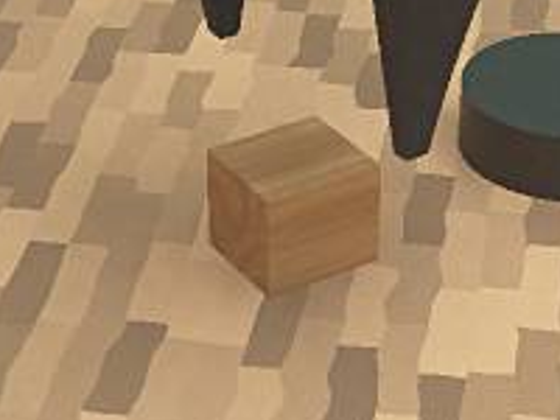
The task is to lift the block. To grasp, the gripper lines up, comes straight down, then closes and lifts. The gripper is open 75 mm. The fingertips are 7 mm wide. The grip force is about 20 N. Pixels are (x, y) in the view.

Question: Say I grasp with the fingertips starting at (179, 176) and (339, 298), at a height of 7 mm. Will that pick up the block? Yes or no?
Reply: Yes
